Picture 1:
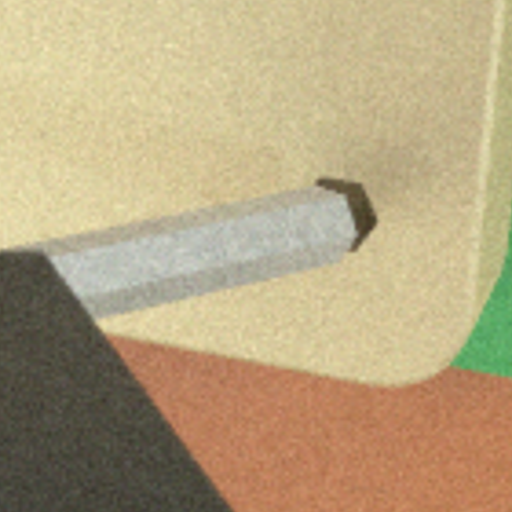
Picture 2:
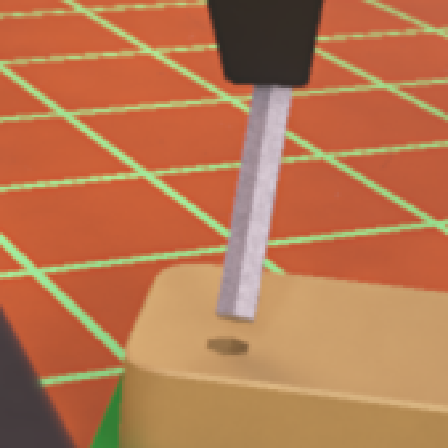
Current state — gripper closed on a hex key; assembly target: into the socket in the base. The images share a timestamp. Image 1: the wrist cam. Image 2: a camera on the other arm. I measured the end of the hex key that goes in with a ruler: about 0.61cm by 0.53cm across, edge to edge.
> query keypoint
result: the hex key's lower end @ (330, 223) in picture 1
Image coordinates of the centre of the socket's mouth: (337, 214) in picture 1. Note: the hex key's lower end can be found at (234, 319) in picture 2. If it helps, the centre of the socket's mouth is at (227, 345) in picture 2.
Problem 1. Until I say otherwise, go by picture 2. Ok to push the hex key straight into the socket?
Not yet. Tilt the hex key's back end 4.9° left and 29.8° to the near side, pivoting on its tip. Shift the hex key 0.0007 m left and 0.0005 m to the far side. Then guide it straight in.
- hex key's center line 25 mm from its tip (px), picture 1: (79, 278)
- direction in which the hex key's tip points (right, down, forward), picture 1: [0.80, -0.11, 0.59]
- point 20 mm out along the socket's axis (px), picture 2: (237, 211)
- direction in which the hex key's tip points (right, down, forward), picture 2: [-0.18, 0.96, -0.19]
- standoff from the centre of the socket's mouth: 0.0043 m
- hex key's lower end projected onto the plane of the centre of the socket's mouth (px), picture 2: (232, 347)
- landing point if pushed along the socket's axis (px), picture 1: (343, 206)
